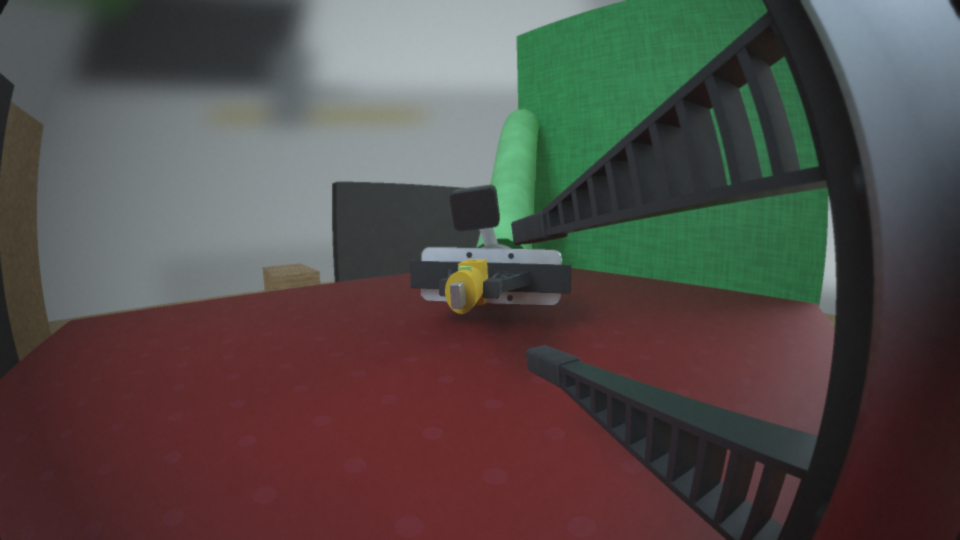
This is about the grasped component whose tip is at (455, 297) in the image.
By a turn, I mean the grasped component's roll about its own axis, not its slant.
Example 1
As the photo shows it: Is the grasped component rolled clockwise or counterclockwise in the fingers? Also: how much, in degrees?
counterclockwise, 4.2 degrees

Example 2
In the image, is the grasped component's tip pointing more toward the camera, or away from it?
toward
